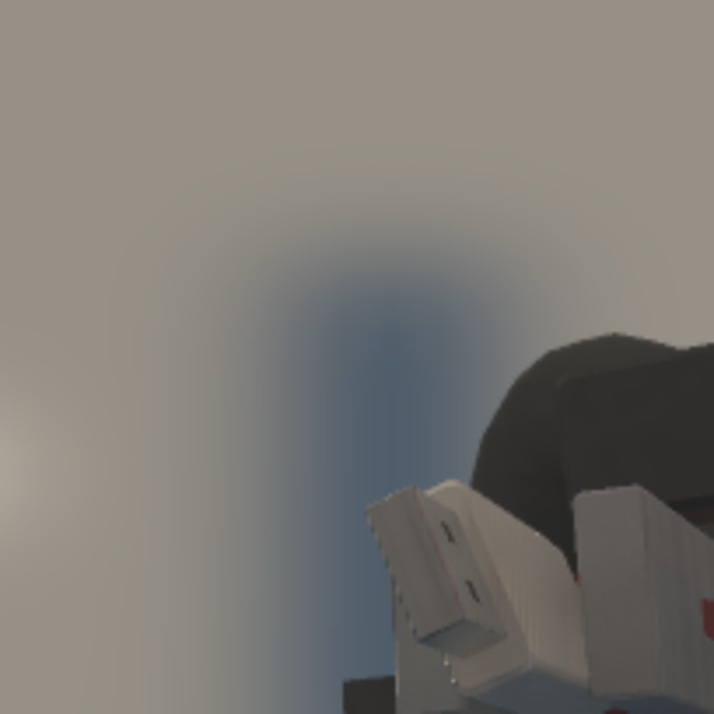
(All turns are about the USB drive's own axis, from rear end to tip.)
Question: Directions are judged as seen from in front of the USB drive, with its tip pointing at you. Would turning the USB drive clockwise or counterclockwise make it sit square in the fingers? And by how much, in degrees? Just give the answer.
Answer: 19° clockwise
